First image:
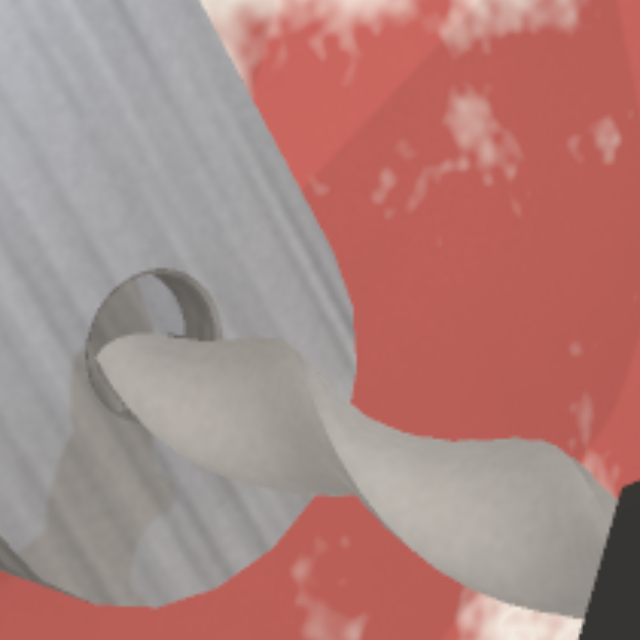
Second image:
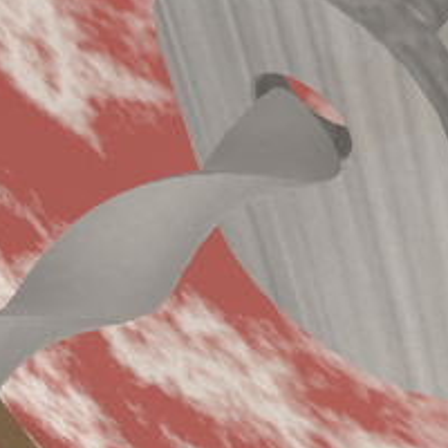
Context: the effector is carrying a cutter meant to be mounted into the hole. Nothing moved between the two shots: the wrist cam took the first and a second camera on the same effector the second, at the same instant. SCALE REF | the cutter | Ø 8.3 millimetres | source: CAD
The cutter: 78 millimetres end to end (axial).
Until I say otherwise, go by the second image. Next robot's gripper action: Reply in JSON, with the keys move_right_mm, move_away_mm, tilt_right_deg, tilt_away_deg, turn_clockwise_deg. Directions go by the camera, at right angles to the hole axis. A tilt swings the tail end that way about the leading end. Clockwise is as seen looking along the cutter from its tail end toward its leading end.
{"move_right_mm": -1.0, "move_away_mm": 0.9, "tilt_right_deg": 10, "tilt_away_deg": 11, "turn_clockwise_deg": 0}
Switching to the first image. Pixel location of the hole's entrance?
(155, 345)
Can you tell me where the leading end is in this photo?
(148, 363)
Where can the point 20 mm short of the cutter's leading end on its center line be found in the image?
(384, 462)
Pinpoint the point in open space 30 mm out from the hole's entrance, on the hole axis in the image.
(464, 397)
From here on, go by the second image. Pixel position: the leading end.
(306, 130)
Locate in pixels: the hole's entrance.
(299, 117)
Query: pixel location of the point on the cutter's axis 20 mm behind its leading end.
(132, 252)
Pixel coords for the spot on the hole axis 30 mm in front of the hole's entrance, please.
(59, 383)
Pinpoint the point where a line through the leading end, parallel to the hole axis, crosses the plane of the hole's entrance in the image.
(313, 122)
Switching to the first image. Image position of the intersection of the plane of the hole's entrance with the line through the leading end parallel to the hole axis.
(139, 362)
